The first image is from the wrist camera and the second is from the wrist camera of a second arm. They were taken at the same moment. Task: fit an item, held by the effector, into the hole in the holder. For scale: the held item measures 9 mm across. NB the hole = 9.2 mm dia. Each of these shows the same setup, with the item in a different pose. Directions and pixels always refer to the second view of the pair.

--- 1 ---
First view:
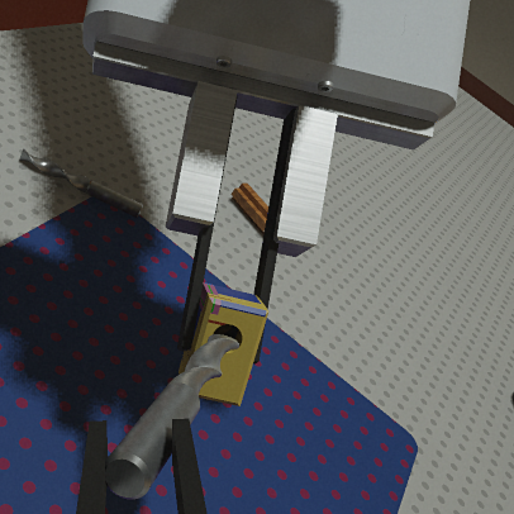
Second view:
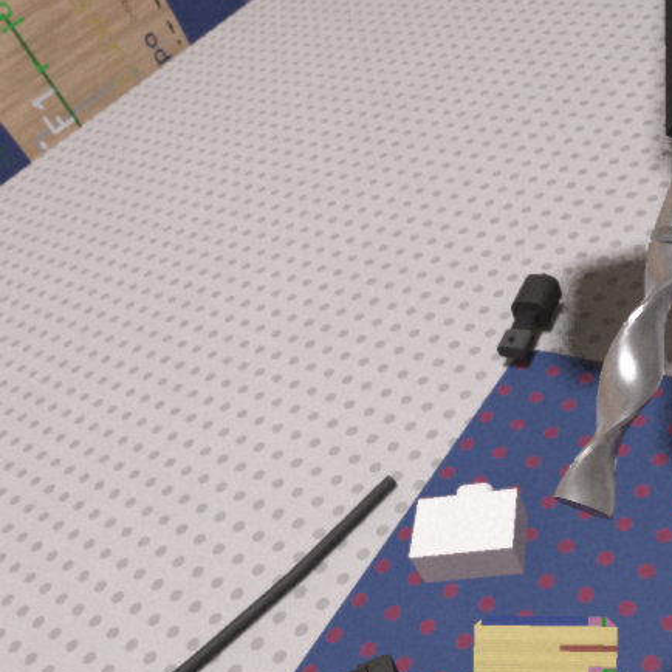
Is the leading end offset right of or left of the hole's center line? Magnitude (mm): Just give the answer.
4.0 mm right
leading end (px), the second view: [582, 508]
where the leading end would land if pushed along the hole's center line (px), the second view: [582, 618]

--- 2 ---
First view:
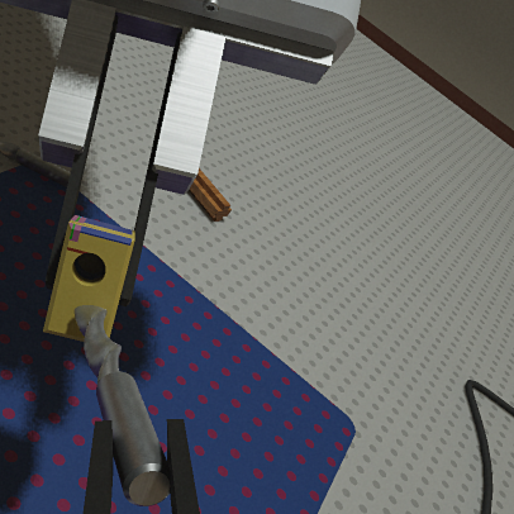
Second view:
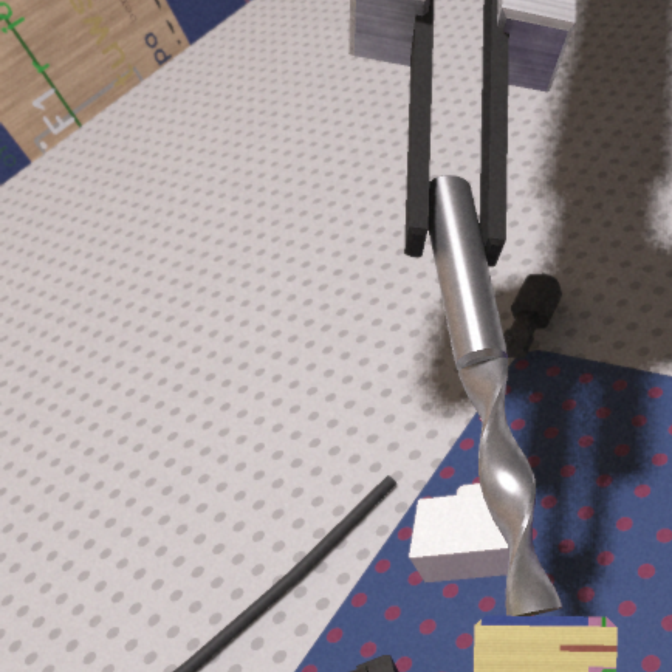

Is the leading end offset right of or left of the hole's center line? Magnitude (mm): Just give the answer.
2.8 mm left
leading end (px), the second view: [535, 613]
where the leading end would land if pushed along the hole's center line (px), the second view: [535, 620]

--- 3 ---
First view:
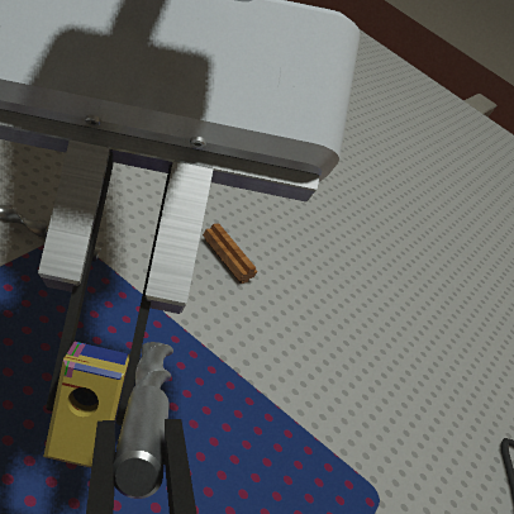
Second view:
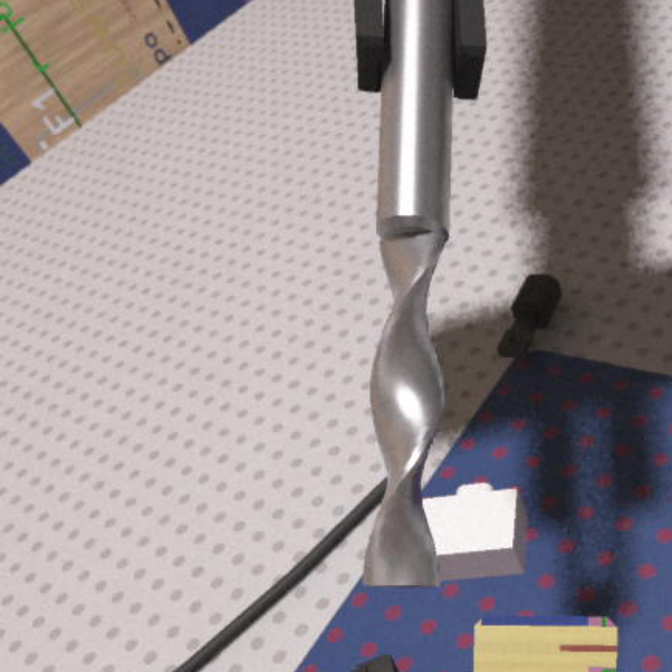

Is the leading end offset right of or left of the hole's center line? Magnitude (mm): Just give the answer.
19.7 mm left
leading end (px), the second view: [401, 586]
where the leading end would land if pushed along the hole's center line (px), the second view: [400, 611]

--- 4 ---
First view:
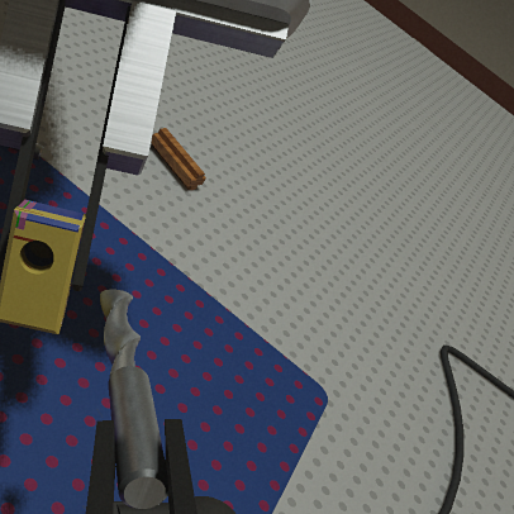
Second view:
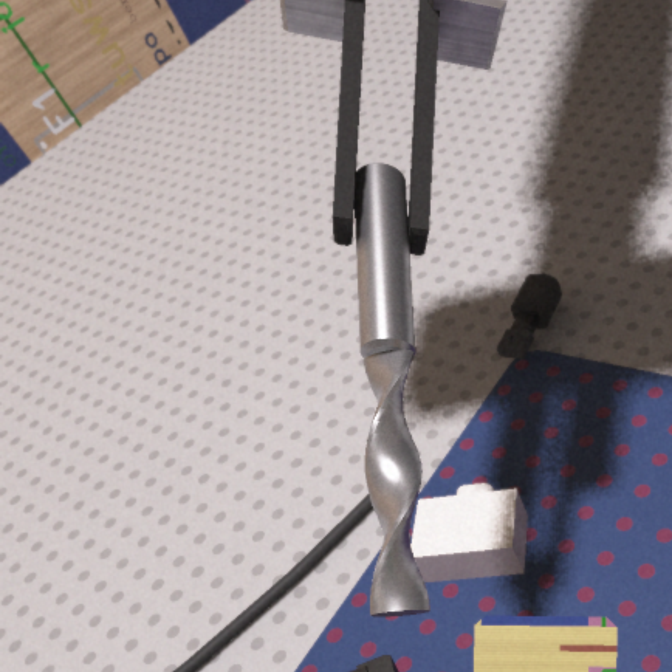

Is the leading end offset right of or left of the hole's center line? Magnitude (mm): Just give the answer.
22.4 mm left
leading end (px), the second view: [400, 613]
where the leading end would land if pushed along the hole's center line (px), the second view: [400, 617]

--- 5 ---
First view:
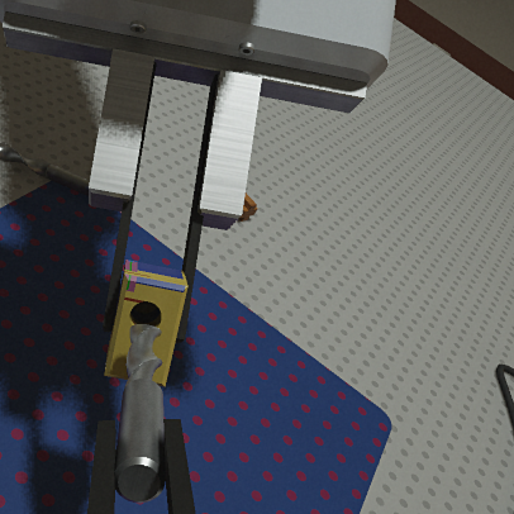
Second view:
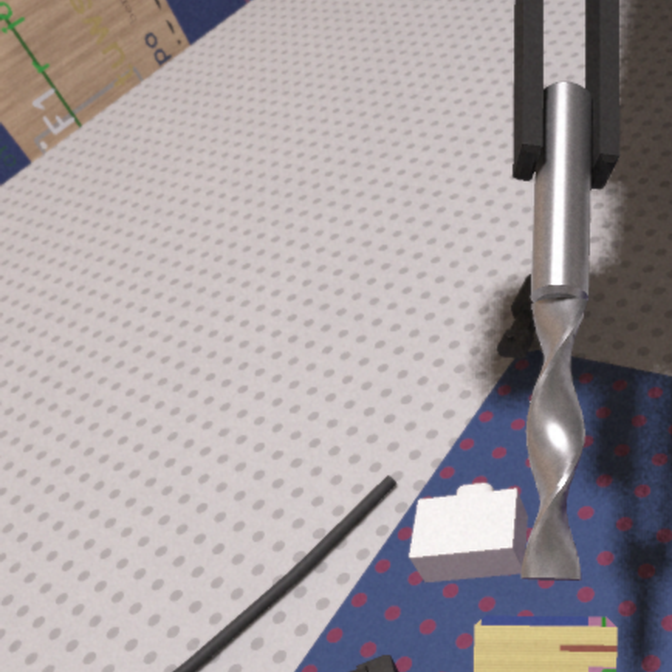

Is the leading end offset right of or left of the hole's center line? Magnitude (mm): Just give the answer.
0.4 mm left
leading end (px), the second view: [551, 579]
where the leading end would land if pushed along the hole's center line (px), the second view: [550, 618]

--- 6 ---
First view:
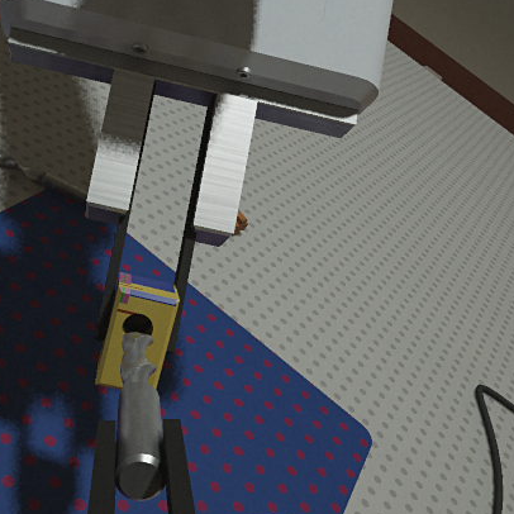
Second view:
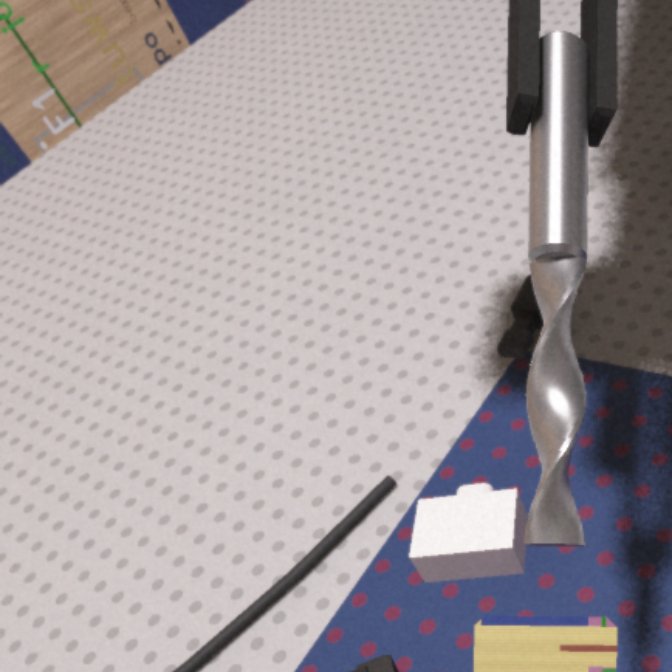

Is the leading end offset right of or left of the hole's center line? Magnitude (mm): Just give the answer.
0.0 mm
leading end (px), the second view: [554, 545]
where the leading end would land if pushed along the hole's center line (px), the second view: [553, 618]
